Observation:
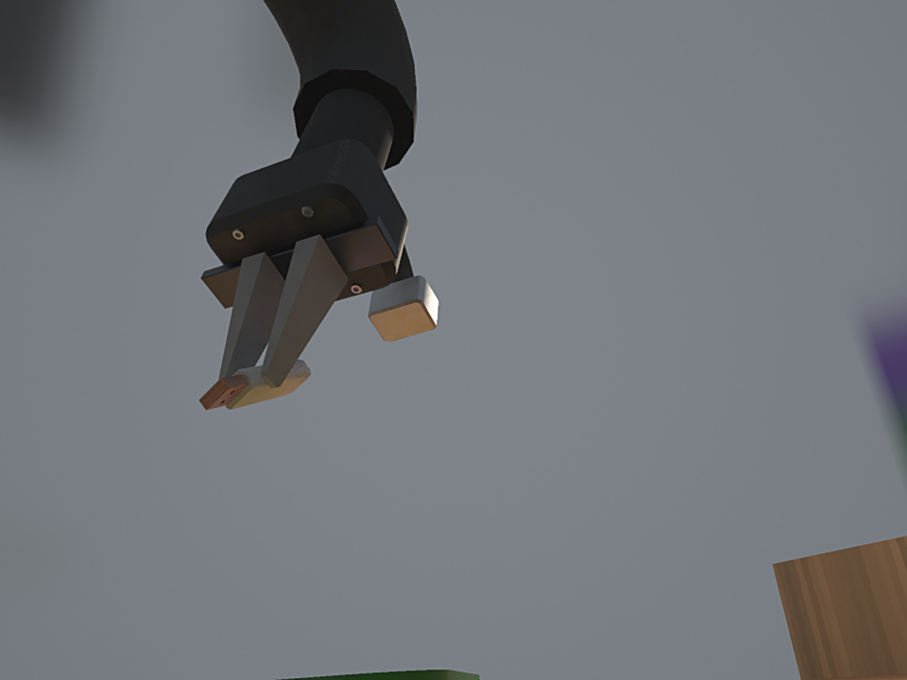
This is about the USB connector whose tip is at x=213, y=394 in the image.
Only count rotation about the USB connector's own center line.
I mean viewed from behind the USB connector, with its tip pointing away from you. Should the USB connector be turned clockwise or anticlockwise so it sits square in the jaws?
Anticlockwise
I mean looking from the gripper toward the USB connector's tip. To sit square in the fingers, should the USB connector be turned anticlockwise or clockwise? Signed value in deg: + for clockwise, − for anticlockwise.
-26.9
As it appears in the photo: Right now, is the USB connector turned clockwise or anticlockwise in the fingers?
Anticlockwise
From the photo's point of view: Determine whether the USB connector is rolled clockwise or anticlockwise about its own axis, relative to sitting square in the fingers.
Anticlockwise
